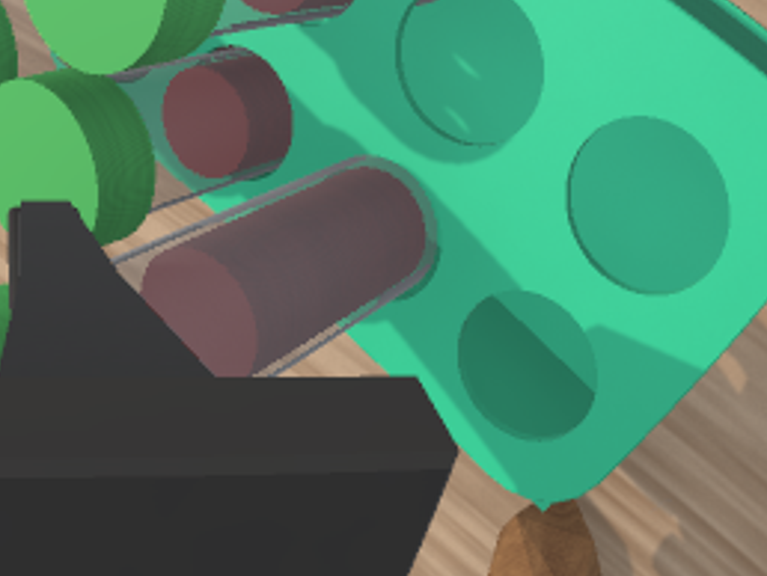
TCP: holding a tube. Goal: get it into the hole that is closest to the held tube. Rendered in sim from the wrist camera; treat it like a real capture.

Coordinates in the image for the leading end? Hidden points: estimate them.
(377, 223)

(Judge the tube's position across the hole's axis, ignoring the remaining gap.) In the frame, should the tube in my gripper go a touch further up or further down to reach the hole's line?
down

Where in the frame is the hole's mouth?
(376, 229)

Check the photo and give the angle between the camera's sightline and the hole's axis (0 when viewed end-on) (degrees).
35

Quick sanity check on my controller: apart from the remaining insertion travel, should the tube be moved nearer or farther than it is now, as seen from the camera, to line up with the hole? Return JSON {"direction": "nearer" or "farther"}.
{"direction": "farther"}

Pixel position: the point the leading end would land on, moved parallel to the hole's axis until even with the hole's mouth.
(378, 223)

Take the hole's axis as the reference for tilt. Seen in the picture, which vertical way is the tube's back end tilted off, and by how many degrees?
Down, 2°

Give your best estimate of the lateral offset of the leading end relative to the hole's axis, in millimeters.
1.6
